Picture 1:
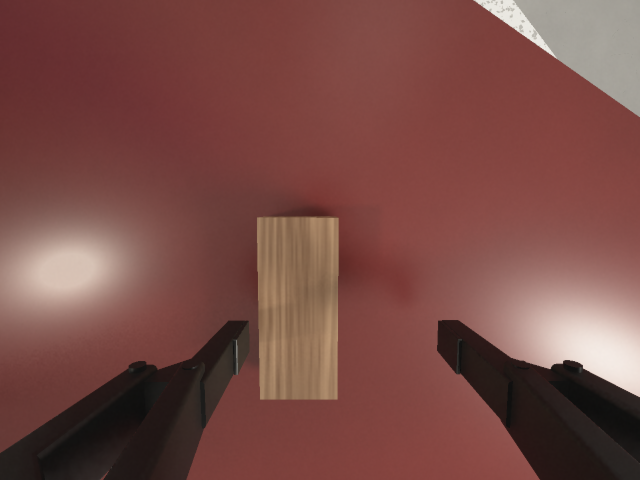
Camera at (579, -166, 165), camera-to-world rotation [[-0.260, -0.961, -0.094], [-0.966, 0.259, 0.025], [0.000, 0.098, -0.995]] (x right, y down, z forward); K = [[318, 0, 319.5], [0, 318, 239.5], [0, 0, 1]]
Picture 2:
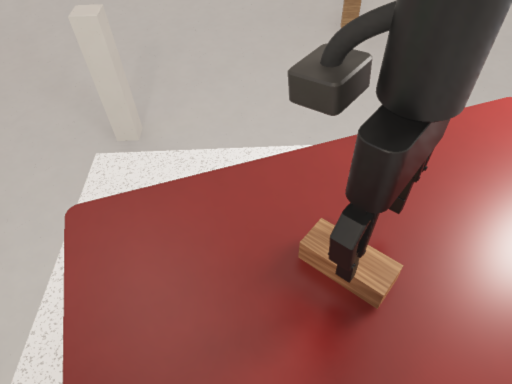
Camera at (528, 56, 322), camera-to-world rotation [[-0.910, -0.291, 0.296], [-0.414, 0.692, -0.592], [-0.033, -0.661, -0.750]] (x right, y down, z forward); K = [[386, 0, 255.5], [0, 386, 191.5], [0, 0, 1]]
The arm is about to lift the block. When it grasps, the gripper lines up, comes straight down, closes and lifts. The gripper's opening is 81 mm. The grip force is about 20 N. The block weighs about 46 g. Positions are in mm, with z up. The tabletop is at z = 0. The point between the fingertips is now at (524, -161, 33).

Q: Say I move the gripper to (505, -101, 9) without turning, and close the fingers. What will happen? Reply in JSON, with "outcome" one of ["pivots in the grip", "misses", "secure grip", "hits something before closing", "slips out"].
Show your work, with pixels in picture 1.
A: Open fingertips: (156, 380) and (314, 380)
Their height above the table: 9 mm
Way in: a finger hits the block at (314, 399).
Answer: {"outcome": "hits something before closing"}
